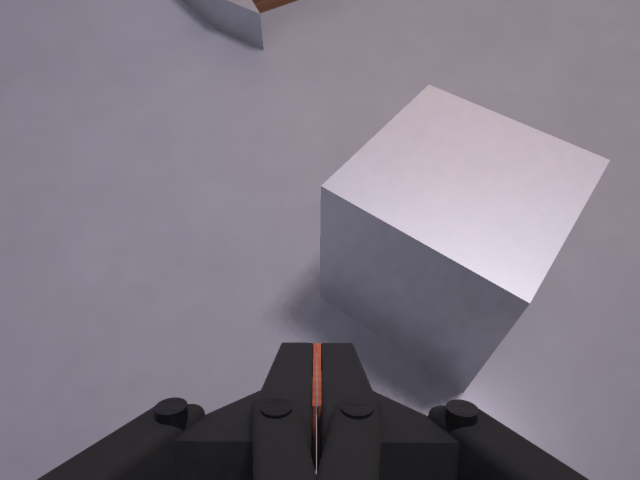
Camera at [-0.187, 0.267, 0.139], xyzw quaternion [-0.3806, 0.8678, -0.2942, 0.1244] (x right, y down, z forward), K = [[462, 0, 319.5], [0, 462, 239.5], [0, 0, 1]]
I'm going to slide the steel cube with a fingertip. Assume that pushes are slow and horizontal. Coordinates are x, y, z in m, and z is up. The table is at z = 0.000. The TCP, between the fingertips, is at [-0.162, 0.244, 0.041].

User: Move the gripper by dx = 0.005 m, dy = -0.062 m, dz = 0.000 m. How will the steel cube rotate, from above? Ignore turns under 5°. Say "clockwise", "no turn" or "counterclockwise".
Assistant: counterclockwise

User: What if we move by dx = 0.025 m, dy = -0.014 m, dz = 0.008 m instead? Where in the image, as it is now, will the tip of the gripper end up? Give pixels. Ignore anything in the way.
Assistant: [287, 261]

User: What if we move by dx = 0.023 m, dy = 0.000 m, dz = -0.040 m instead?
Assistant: [264, 381]

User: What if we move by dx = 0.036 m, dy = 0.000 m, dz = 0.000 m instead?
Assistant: [218, 285]

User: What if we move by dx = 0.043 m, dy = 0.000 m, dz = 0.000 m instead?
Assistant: [202, 268]

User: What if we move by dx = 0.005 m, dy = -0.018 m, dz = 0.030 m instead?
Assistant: [373, 248]

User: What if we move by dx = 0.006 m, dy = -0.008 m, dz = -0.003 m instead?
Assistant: [324, 354]

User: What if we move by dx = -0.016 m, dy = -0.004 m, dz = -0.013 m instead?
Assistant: [380, 453]
